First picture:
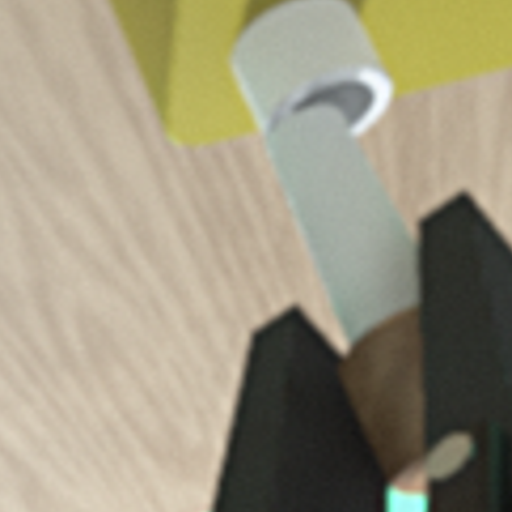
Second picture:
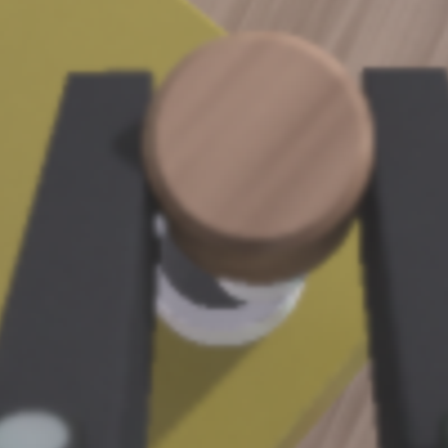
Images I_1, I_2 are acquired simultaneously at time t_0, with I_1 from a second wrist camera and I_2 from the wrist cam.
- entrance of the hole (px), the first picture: (329, 113)
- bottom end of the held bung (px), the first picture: (303, 131)
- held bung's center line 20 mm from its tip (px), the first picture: (369, 264)
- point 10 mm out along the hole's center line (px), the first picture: (361, 177)
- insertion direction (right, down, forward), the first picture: [-0.41, -0.82, 0.41]
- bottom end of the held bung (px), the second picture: (260, 250)
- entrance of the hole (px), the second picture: (221, 245)
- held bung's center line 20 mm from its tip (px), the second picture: (259, 209)
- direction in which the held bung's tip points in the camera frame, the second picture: [0.00, 0.29, 0.96]
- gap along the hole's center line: 0.3 mm
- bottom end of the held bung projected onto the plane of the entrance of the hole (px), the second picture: (260, 250)
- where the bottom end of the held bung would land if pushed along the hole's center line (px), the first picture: (303, 129)
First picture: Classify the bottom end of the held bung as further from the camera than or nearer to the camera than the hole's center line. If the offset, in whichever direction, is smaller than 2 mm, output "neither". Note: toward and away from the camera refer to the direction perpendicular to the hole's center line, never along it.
neither
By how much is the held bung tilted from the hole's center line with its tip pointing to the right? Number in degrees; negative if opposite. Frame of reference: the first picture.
0
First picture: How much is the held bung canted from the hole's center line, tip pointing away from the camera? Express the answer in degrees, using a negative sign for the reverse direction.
-1
